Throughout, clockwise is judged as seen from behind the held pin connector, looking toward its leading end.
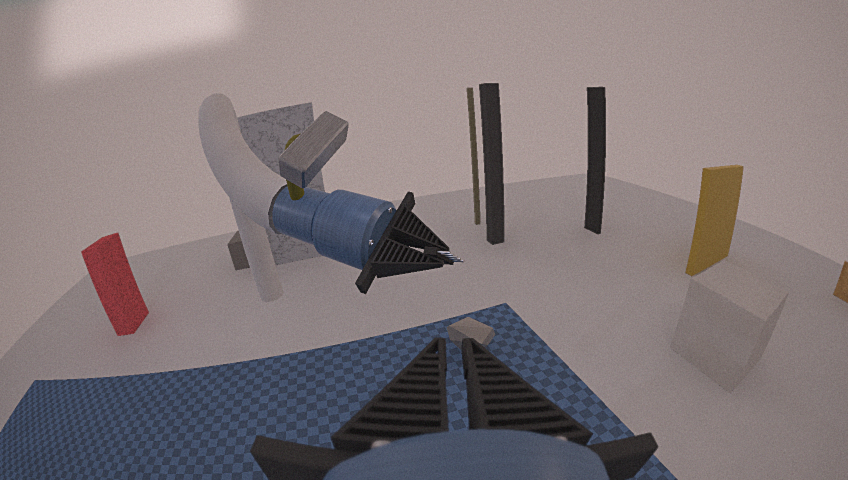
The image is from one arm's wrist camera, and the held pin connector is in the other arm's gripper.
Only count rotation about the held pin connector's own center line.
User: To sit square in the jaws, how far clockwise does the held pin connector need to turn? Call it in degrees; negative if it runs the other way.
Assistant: -18
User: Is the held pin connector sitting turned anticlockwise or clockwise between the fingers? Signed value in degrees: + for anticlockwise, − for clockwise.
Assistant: -18
